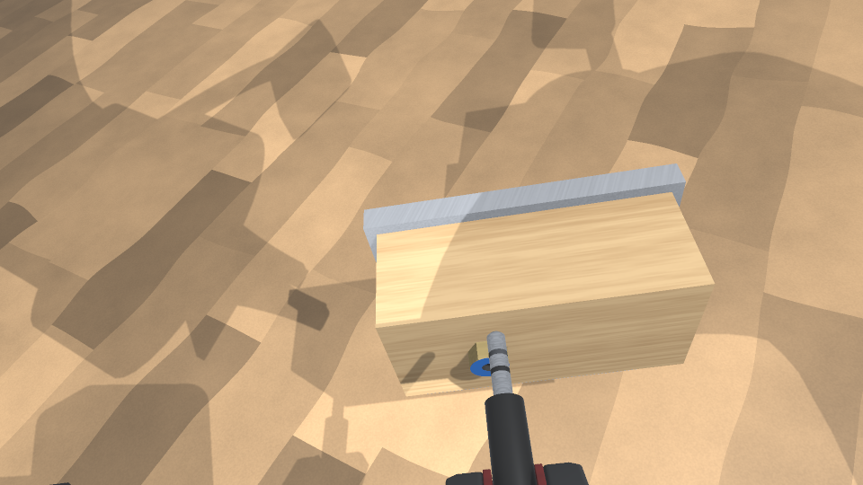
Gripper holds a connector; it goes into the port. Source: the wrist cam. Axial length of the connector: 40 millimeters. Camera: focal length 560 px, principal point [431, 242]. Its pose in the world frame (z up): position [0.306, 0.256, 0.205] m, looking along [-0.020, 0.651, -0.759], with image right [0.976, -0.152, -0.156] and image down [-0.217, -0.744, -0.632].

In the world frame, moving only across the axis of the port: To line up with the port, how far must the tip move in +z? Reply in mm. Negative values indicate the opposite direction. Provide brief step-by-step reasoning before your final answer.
Move right ≈ -2.1 mm, along [0.99, -0.10, -0.01]
Move away from the camera ≈ 29.3 mm, along [-0.01, 0.00, -1.00]
z: -2.1 × -0.01 + 29.3 × -1.0 = -29.3 mm
Final answer: -29.3
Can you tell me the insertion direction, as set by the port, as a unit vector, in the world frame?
[0.10, 0.99, 0.00]
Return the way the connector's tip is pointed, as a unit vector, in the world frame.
[0.11, 0.99, -0.04]
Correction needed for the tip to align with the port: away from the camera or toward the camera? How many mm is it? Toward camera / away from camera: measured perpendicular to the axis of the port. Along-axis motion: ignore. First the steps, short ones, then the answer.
Tip at [495, 334], port at [489, 367]
Gap along the axis ≈ 8.4 mm
Pushed straight in, it lands at [490, 298]
Its miss has a component of 67.4 px toward the camera
Scale that way ≈ 2.3 px/mm
Offset = 67.4 / 2.3 = 29.3 mm
Final answer: 29.3 mm away
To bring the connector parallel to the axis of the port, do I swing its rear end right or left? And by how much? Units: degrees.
1° right
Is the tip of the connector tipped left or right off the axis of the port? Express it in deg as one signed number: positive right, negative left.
1
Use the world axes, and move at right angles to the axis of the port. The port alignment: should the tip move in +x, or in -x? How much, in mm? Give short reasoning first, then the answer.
Move right ≈ -2.1 mm, along [0.99, -0.10, -0.01]
Move away from the camera ≈ 29.3 mm, along [-0.01, 0.00, -1.00]
x: -2.1 × 0.99 + 29.3 × -0.01 = -2.4 mm
Final answer: 2.4 mm -x
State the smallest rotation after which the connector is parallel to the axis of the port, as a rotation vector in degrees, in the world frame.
[2, 0, 1]
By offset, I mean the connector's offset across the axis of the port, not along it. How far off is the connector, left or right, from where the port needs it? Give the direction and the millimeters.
2.1 mm right
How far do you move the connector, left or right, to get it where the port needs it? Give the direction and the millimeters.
2.1 mm left
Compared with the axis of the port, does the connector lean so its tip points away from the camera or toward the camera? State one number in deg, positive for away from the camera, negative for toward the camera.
2
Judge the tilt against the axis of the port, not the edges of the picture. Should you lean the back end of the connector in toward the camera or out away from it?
away
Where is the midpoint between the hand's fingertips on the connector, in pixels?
[514, 479]
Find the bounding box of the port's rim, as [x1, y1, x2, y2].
[481, 363, 497, 370]
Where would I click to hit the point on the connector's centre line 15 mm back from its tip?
[504, 407]
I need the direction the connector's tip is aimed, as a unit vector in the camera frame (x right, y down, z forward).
[-0.03, -0.74, 0.67]
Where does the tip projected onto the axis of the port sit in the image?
[494, 399]
